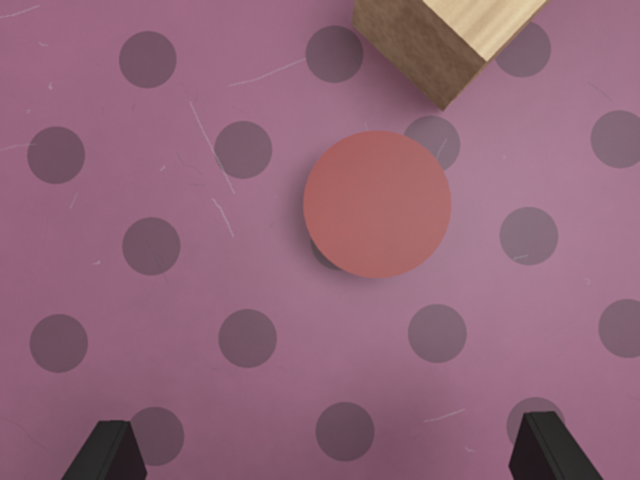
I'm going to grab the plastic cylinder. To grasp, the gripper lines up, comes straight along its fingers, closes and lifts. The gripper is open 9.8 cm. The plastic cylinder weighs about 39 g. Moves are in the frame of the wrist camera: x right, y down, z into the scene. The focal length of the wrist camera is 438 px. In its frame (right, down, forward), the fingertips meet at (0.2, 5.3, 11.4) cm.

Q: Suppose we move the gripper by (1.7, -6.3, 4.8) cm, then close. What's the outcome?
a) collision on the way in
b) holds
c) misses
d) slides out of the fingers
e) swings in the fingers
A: b
